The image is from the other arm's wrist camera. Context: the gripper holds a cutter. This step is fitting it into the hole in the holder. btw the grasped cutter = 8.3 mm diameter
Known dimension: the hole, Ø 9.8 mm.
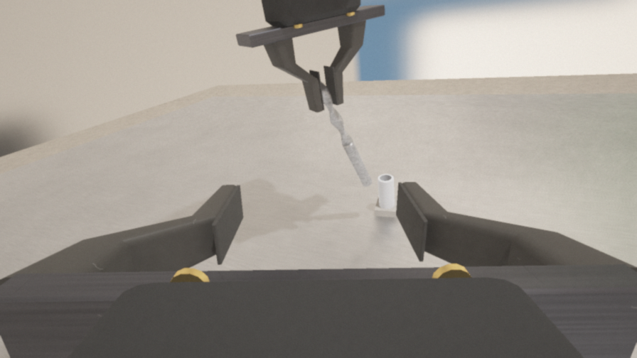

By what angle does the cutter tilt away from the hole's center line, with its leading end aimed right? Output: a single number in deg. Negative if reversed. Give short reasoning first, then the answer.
Leading end at (367, 183)
50 mm back along its center line: (344, 137)
If it were straight, that would be at (362, 124)
The difference has a component of 18.3 px left
At about 1.42 px/mm, that's 18.3 / 1.42 = 12.9 mm
Its tail end leans asin(12.9 / 50) = 15° that way, so its leading end points right
Final answer: 15

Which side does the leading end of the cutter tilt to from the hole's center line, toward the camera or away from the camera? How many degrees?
away, 14°

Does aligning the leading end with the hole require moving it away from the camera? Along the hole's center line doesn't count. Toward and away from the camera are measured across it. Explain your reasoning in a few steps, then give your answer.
Leading end at (367, 183), hole at (385, 177)
Gap along the axis ≈ 3.5 mm
Pushed straight in, it lands at (367, 187)
Its miss has a component of 8.2 px toward the camera
Scale that way ≈ 0.66 px/mm
Offset = 8.2 / 0.66 = 12.4 mm
Final answer: yes
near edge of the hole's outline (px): (385, 181)
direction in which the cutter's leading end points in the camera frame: [0.41, 0.66, 0.63]
